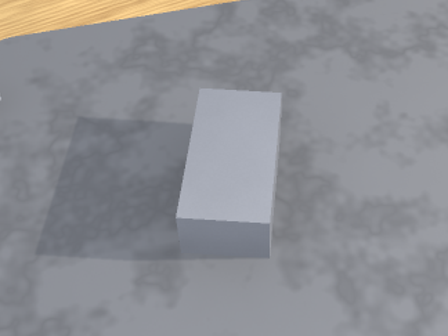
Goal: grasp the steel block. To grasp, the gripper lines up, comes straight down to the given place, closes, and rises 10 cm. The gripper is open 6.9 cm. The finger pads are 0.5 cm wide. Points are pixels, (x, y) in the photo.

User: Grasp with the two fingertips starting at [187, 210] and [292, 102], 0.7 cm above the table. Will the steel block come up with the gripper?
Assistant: No.
